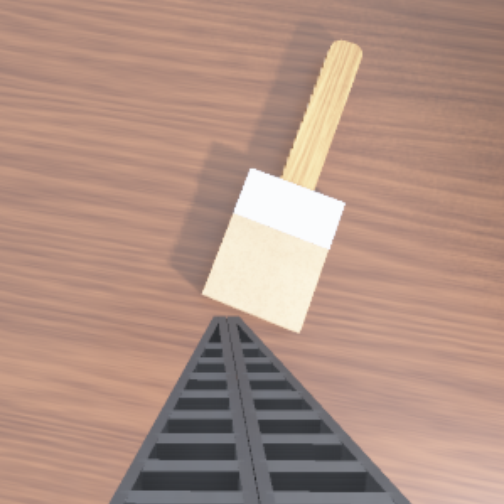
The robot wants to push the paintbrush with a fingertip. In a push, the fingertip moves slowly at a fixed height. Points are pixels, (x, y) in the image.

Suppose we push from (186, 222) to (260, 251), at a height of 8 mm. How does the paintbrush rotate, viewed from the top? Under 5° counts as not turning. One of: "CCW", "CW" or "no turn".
CCW
